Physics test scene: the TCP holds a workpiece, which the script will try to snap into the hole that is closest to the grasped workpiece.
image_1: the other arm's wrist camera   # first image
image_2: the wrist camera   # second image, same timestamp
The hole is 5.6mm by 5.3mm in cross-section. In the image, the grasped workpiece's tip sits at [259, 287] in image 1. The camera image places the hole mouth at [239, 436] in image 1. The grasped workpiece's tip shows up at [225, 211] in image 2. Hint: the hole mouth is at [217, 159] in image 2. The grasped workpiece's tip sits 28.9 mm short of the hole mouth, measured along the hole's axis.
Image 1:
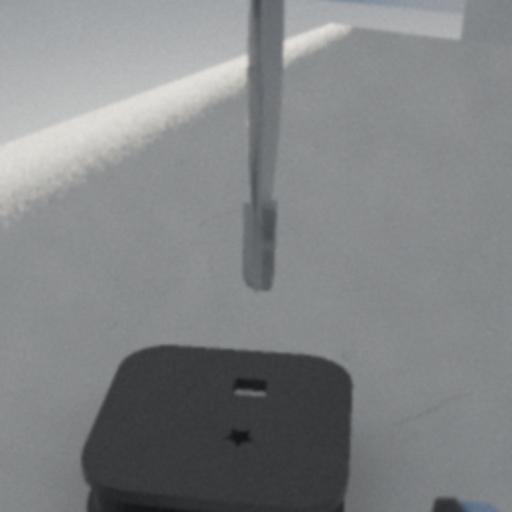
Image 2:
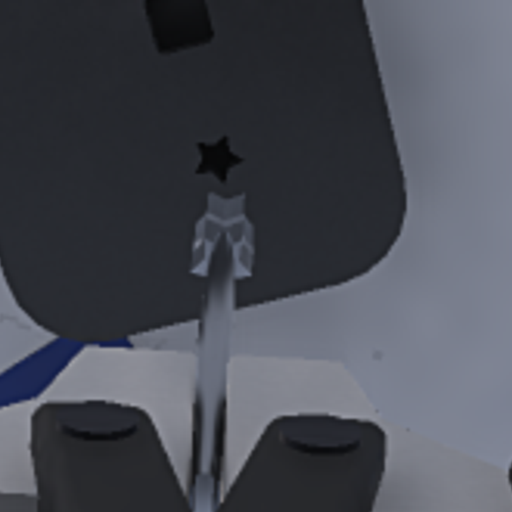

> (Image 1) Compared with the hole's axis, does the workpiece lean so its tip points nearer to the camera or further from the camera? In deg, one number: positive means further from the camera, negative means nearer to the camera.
3
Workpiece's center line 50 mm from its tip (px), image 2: [206, 455]
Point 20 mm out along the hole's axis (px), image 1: [241, 339]
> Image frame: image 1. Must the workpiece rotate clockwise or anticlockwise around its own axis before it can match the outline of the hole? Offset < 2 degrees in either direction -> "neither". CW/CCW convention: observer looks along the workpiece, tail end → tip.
Anticlockwise
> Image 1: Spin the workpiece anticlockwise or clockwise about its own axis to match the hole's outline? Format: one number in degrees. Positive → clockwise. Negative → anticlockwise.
-19
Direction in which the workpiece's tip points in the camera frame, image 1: [0.08, 0.78, 0.62]
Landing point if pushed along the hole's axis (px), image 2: [235, 138]
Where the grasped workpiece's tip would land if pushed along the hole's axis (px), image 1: [254, 432]
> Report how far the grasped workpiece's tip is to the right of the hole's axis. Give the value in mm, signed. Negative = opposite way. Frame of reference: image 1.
2.7
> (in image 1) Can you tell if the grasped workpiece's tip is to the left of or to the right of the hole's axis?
Right
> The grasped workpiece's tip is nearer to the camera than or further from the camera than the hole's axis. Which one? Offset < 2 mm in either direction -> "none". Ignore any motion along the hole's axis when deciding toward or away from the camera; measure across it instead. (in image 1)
none
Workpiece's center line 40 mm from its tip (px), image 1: [266, 19]
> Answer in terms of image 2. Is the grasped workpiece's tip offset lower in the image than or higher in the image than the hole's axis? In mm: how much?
Higher, 2.3 mm
